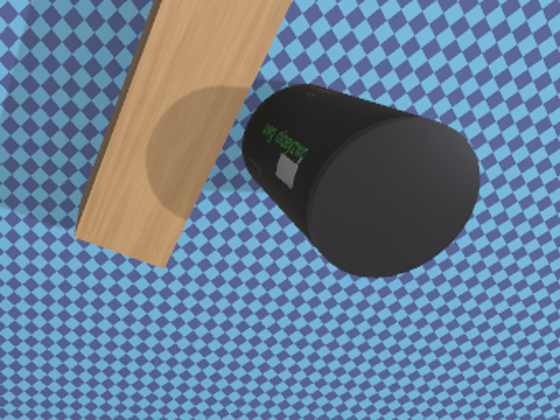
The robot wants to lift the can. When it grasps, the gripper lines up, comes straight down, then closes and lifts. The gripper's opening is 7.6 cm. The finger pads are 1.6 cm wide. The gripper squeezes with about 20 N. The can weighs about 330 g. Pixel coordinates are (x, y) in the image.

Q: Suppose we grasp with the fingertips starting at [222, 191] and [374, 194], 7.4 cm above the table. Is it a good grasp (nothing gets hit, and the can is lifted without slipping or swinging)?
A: No
